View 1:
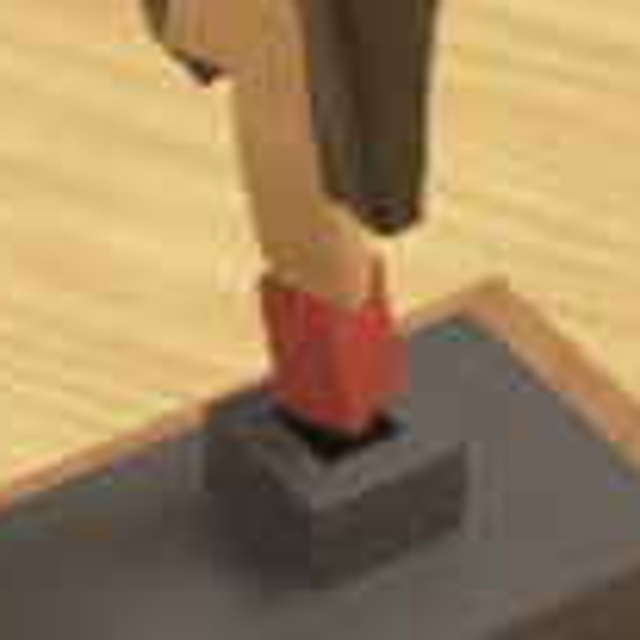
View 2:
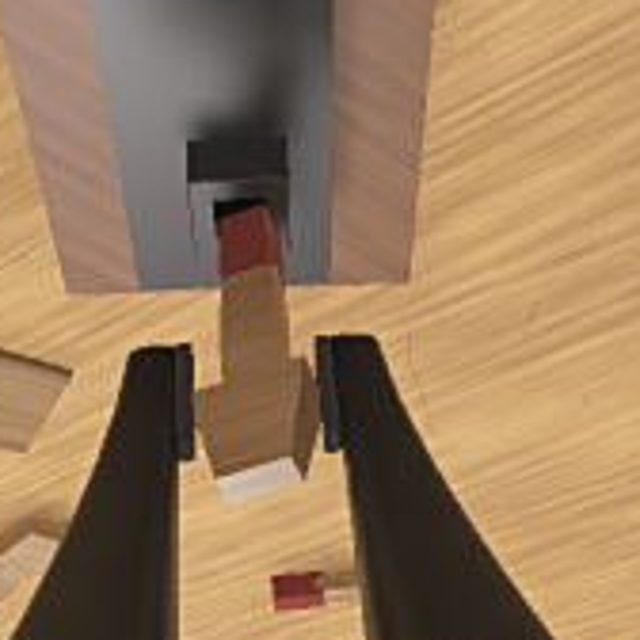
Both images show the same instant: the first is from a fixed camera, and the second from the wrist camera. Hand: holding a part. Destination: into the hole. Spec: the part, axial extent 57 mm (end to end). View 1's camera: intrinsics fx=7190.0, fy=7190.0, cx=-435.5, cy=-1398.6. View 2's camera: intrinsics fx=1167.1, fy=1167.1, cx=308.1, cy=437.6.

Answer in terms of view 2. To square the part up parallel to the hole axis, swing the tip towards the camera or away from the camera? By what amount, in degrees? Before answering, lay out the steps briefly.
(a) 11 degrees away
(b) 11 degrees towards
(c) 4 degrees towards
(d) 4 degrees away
If it were straight, the part would be seen about 44° from end-on
It's seen about 33° from end-on
Its back end leans 44 - 33 = 11° towards the camera, so its tip points away from the camera
So: b

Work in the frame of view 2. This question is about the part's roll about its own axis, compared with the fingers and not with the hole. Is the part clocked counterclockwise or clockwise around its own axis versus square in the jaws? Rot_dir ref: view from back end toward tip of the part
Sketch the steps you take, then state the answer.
Across its tip, its midline runs from (228, 238) to (273, 222)
Square in the fingers, that would run from (226, 231) to (274, 229)
So it's rolled about 19° counterclockwise
So: counterclockwise

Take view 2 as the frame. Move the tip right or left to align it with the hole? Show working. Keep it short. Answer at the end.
Tip at (250, 230), hole at (240, 218)
Gap along the axis ≈ 1.0 mm
Pushed straight in, it lands at (250, 226)
Its miss has a component of 10.1 px right
Scale that way ≈ 6.21 px/mm
Offset = 10.1 / 6.21 = 1.6 mm
So: left

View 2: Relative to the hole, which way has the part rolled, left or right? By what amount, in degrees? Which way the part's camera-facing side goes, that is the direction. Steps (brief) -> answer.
Across its tip, its midline runs from (228, 238) to (273, 222)
Matched to the hole, that would run from (226, 231) to (274, 229)
So it's rolled about 20° left
So: 20 degrees left

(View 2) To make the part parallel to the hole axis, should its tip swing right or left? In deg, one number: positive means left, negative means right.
0

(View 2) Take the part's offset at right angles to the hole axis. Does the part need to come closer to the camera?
Yes.

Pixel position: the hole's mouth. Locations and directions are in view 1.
(336, 421)

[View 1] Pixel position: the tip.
(341, 394)

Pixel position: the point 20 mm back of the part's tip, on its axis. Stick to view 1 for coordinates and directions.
(310, 226)

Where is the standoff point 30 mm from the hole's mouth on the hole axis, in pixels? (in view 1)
(346, 141)

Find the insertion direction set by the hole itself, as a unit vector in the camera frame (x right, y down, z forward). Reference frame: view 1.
[0.02, 0.90, 0.44]

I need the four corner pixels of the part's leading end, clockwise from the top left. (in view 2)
(218, 219), (263, 203), (281, 241), (237, 256)

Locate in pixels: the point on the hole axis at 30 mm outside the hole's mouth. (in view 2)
(242, 362)

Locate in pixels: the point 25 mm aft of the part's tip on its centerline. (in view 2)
(254, 324)

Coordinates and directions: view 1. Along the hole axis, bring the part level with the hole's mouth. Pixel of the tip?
(341, 404)

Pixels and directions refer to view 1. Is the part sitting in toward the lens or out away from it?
out

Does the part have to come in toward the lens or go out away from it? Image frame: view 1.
in
